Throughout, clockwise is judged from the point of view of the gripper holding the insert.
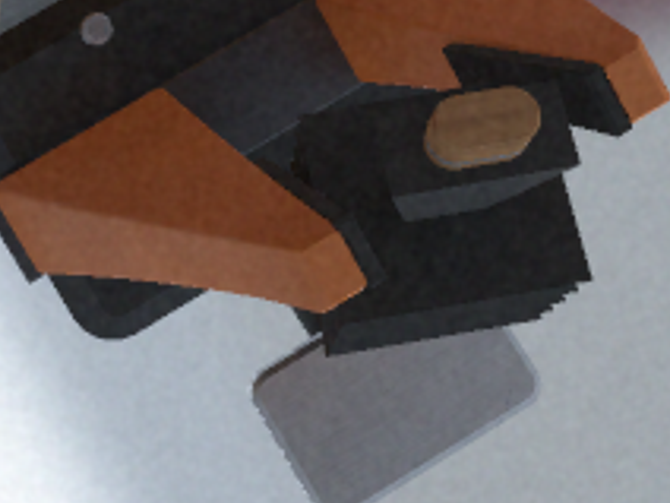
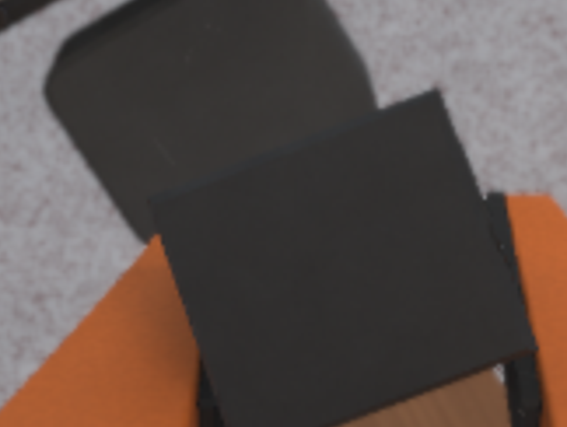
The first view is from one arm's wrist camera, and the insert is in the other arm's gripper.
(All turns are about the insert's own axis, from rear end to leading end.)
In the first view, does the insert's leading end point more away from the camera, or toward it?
Toward

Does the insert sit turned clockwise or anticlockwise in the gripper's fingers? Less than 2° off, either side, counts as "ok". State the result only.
Anticlockwise
